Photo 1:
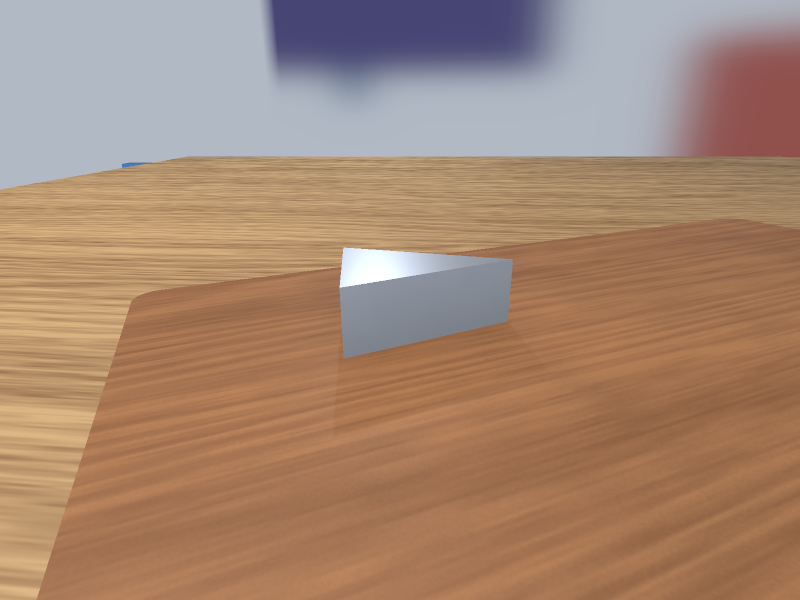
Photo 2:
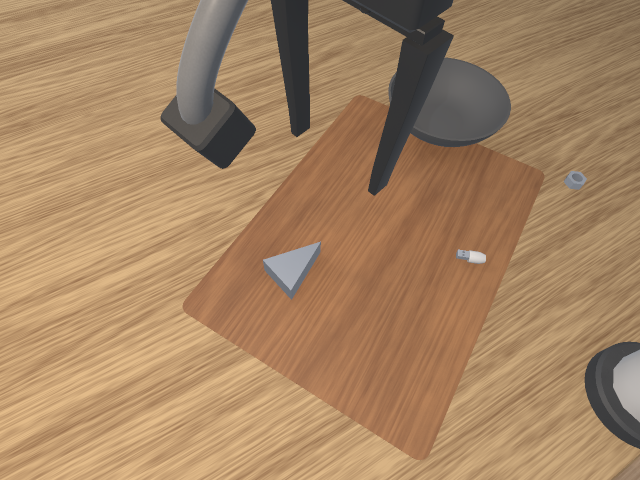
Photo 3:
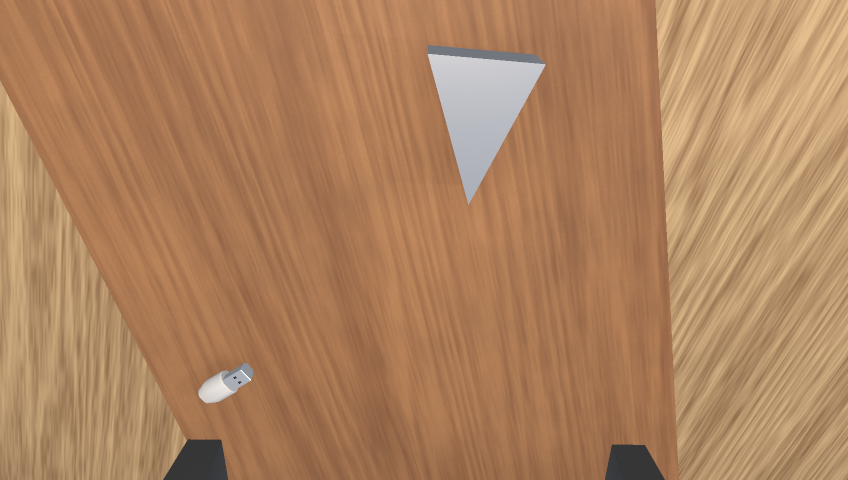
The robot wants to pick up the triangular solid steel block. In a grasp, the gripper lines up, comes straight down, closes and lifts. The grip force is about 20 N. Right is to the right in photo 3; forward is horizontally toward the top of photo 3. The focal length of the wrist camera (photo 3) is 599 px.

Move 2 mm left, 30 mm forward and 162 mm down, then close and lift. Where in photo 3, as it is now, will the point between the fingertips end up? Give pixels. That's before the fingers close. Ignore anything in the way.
[416, 98]

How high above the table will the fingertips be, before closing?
9 mm

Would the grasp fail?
Yes
